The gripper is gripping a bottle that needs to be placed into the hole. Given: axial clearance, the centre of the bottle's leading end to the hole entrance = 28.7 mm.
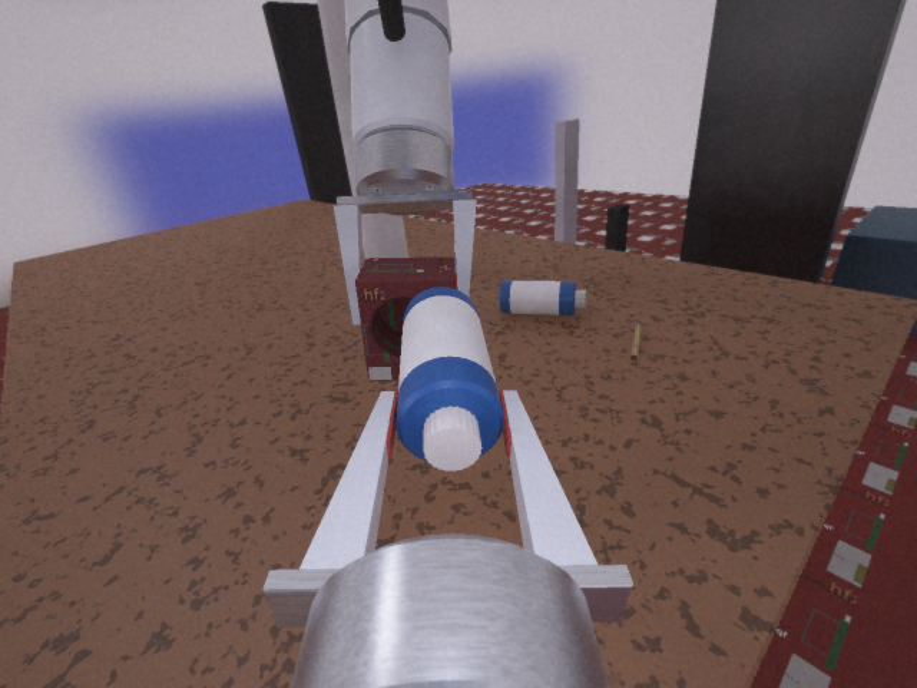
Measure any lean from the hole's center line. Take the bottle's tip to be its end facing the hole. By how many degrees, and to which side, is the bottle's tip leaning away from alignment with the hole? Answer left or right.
3.0 degrees, left

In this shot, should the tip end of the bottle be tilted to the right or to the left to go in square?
It should be tilted to the right.

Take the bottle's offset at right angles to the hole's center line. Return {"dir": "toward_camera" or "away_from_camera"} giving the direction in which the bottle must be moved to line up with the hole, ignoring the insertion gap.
{"dir": "away_from_camera"}

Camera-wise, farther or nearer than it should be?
Nearer
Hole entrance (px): (405, 330)
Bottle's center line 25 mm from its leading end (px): (443, 341)
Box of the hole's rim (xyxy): [371, 300, 439, 359]
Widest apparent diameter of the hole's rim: 68 px
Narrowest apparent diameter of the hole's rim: 59 px
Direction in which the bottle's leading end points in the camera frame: [-0.07, -0.50, 0.87]
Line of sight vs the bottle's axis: 26.8°
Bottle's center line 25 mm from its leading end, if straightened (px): (440, 342)
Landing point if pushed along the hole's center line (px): (441, 299)
